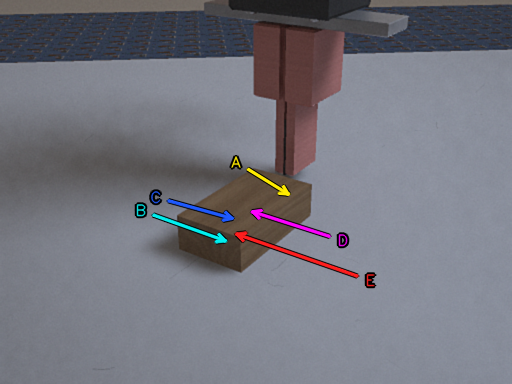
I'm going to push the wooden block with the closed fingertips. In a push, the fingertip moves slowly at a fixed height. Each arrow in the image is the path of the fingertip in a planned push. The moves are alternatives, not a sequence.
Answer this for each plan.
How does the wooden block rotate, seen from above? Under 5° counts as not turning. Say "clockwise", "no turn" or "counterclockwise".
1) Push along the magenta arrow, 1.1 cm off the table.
no turn
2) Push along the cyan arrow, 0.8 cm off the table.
counterclockwise
